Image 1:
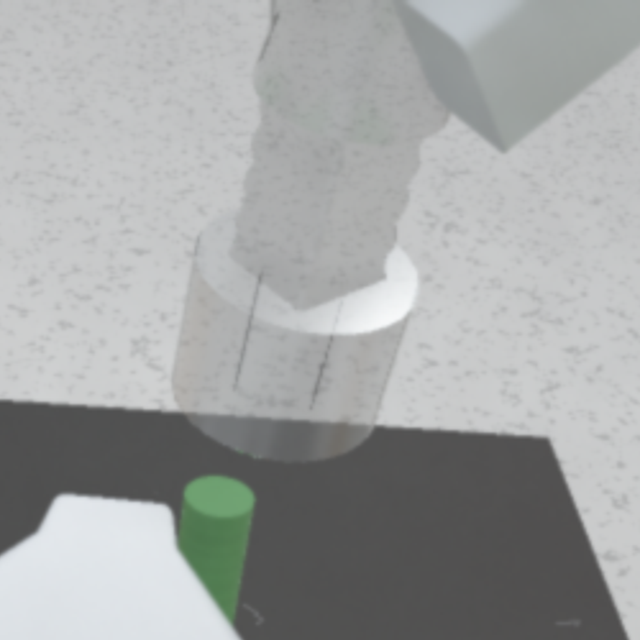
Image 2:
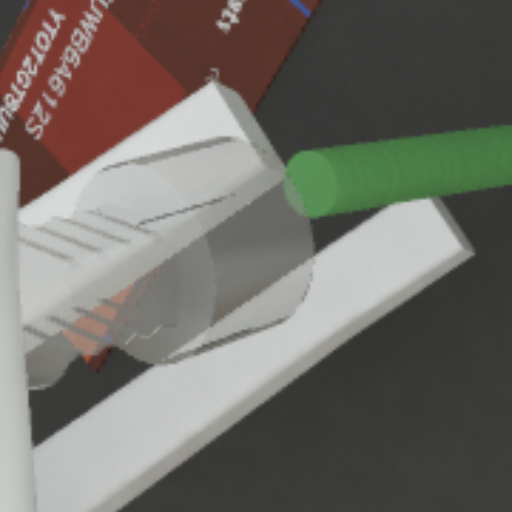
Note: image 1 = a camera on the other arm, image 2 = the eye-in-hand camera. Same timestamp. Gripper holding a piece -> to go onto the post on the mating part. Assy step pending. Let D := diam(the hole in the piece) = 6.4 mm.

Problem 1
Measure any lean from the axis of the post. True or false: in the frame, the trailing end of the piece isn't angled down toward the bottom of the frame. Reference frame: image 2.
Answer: False
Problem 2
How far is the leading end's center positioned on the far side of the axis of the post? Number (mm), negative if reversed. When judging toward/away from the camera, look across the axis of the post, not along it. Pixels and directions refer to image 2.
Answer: 0
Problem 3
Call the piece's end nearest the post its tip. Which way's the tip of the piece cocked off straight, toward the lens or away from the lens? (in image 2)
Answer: Toward
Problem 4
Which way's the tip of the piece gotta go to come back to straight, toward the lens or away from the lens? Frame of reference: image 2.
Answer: Away
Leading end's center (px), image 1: [273, 395]
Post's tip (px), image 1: [219, 496]
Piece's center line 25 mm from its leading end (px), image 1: [353, 83]
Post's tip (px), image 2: [310, 184]
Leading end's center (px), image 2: [240, 232]
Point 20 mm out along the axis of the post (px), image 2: [155, 207]
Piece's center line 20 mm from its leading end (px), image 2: [60, 289]
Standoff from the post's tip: 11 mm
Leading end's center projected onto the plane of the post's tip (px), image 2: [319, 218]
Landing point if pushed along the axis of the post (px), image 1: [254, 507]
